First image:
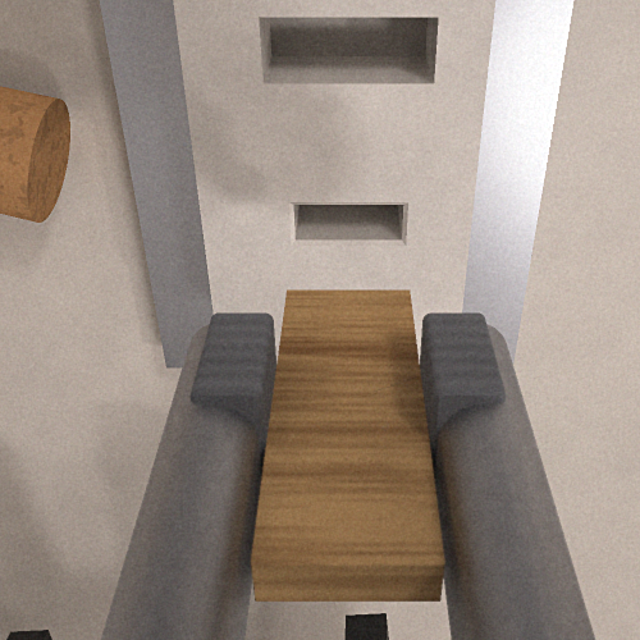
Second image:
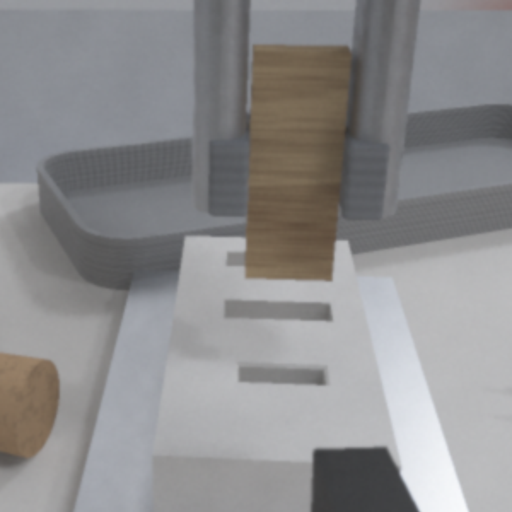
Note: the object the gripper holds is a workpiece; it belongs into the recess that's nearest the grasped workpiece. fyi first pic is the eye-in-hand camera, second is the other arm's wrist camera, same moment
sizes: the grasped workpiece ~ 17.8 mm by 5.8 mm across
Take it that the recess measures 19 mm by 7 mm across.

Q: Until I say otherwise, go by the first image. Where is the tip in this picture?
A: (348, 306)
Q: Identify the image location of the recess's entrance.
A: (348, 224)
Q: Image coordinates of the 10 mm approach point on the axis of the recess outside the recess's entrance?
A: (348, 253)
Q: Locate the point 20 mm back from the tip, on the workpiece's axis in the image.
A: (348, 397)
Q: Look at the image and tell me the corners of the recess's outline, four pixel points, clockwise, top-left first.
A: (293, 206), (403, 206), (402, 242), (295, 242)
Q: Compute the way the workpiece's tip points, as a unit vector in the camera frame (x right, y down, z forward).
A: [0.00, -0.56, 0.83]
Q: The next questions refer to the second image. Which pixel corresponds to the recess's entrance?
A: (281, 373)
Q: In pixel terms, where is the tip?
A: (287, 274)
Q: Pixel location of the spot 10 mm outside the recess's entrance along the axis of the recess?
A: (284, 333)
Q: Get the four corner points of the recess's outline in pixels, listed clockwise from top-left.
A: (238, 363), (324, 366), (326, 383), (238, 380)
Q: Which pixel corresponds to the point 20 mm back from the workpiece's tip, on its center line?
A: (293, 182)
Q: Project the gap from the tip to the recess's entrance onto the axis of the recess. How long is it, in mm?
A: 25 mm
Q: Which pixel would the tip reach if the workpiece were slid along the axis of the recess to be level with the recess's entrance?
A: (281, 374)
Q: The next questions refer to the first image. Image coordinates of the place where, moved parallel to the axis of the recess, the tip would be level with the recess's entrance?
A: (348, 227)
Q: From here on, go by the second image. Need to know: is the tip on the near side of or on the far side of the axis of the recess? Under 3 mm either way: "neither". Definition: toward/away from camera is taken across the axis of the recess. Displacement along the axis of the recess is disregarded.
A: neither
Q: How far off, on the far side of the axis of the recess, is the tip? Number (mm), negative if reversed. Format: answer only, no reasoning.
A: -1
